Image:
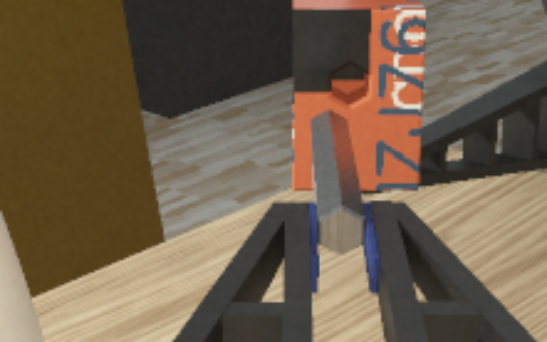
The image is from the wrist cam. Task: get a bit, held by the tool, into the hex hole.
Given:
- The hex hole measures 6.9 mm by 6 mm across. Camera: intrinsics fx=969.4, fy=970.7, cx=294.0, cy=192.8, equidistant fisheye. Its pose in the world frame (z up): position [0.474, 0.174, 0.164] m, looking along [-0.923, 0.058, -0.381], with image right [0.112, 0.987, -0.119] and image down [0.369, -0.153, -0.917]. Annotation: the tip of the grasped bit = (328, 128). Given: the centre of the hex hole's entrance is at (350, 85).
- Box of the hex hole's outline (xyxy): [331, 66, 368, 104]
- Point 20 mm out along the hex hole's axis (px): (357, 121)
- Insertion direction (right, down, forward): [0.00, -0.36, 0.93]
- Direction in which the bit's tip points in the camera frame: [-0.01, -0.37, 0.93]
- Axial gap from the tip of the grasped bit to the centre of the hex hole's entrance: 1.59 cm
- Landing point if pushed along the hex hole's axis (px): (325, 99)
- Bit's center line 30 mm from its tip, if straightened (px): (336, 204)

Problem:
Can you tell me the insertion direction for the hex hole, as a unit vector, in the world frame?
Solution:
[-0.99, 0.11, -0.02]

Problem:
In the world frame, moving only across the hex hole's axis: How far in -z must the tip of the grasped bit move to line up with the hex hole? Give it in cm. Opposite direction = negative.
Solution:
-0.18

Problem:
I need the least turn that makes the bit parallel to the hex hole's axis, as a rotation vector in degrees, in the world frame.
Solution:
[0, -1, 0]

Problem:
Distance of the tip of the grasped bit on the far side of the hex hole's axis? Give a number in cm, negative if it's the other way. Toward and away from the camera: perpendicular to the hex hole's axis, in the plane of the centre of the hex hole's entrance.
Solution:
+0.16

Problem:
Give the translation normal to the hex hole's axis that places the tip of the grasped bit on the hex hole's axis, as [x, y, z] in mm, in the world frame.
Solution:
[0.4, 4.3, 1.8]

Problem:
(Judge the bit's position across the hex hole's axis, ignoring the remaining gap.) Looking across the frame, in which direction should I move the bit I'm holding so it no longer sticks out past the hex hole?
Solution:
To the right.

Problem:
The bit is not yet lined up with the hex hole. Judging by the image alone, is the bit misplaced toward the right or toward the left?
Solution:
Toward the left
